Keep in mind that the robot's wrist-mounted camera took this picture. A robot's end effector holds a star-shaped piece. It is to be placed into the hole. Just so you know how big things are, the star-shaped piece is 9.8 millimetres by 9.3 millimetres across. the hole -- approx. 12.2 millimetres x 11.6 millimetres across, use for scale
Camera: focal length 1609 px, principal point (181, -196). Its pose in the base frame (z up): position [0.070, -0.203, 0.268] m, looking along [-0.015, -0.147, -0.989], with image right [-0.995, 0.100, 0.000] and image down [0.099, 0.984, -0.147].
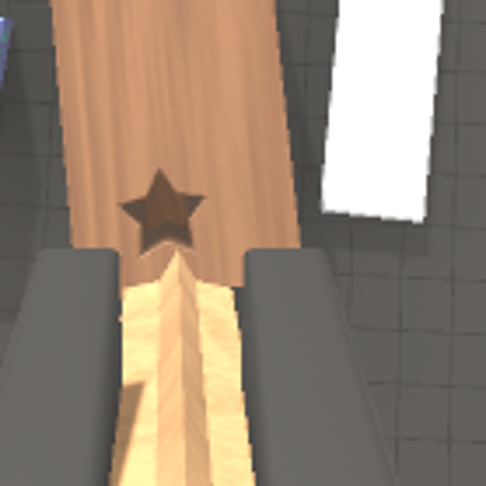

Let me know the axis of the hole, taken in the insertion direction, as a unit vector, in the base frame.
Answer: [0.00, 0.00, -1.00]
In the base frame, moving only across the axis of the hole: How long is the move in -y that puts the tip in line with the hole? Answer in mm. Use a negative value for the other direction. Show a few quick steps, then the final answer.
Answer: Move right ≈ -2.2 mm, along [-1.00, 0.10, 0.00]
Move down in the image ≈ 0.5 mm, along [0.10, 1.00, 0.00]
y: -2.2 × 0.1 + 0.5 × 1.0 = 0.3 mm
Answer: -0.3
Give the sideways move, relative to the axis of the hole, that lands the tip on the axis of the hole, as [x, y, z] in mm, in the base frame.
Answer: [2.3, 0.2, 0.0]
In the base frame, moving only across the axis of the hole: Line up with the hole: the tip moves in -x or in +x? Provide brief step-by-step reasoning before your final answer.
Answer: Move right ≈ -2.2 mm, along [-1.00, 0.10, 0.00]
Move down in the image ≈ 0.5 mm, along [0.10, 1.00, 0.00]
x: -2.2 × -1.0 + 0.5 × 0.1 = 2.2 mm
Answer: +x
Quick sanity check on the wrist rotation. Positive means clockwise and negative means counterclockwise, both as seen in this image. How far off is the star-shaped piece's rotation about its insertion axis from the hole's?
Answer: 6°
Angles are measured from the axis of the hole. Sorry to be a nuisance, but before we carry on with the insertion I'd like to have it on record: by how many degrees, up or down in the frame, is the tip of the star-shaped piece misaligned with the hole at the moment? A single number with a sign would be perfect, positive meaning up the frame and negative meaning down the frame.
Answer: +4°
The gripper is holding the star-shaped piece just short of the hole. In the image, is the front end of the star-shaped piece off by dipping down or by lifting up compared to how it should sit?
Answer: up
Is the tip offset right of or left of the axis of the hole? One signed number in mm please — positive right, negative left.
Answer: 2.2
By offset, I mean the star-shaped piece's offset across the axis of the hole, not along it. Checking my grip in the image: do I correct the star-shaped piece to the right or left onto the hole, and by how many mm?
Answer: Left, 2.2 mm
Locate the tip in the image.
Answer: (177, 306)
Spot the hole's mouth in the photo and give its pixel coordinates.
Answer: (163, 216)
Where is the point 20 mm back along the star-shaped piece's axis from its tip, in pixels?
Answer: (179, 366)
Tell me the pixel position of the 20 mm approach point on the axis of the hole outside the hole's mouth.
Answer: (161, 232)
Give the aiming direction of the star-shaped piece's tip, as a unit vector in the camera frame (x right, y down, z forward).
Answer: [-0.01, 0.07, 1.00]
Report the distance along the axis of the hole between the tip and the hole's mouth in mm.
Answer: Unclear when looking along the axis: roughly 64 to 89 mm. A look from the side would settle it.
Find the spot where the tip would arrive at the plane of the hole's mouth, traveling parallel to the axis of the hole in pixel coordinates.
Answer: (179, 212)
